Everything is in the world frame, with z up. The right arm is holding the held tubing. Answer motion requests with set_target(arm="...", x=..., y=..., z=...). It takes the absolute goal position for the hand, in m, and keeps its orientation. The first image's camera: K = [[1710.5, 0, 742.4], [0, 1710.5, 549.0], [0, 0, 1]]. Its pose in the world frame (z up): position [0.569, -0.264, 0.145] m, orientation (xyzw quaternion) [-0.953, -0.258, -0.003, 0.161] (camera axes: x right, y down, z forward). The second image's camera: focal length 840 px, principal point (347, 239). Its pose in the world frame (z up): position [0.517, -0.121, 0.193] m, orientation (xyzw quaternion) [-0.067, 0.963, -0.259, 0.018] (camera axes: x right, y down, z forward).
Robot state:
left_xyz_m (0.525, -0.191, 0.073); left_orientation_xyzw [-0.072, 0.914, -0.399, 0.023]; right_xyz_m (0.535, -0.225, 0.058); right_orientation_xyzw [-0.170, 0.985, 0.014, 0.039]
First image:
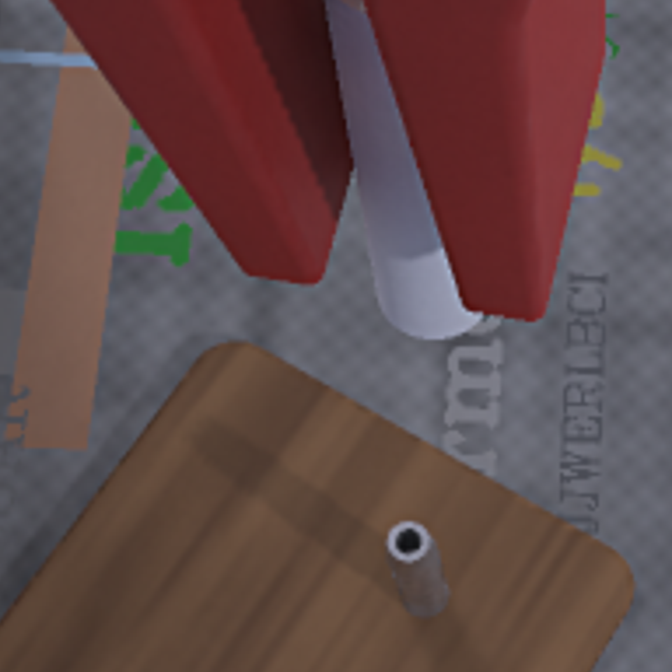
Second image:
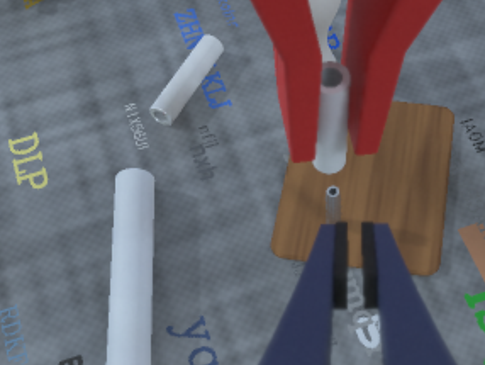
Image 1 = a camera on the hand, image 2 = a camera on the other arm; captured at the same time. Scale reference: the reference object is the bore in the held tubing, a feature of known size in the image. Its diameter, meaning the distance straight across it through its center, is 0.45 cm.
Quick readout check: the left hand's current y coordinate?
-0.191 m

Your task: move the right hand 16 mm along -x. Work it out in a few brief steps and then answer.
Now at (0.535, -0.225, 0.058)
Move by (-0.016, 0.000, 0.000)
x: 0.535 - 0.016 = 0.519
y: -0.225 + 0.000 = -0.225
z: 0.058 + 0.000 = 0.058
Final answer: set_target(arm="right", x=0.519, y=-0.225, z=0.058)

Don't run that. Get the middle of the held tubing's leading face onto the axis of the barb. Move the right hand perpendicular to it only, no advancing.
set_target(arm="right", x=0.536, y=-0.234, z=0.058)
